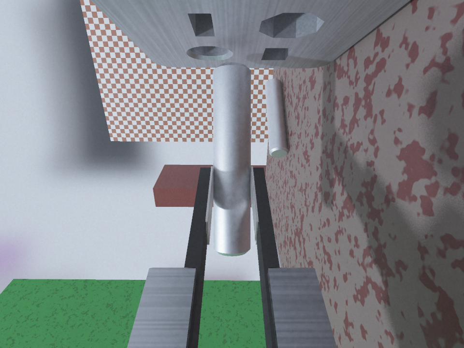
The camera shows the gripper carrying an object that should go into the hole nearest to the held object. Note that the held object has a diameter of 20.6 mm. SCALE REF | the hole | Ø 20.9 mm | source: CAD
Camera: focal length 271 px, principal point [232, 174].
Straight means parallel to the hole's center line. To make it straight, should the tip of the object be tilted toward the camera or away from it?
The tip should be tilted 5° toward the camera.
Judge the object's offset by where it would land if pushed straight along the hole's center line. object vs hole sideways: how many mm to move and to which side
12 mm, left
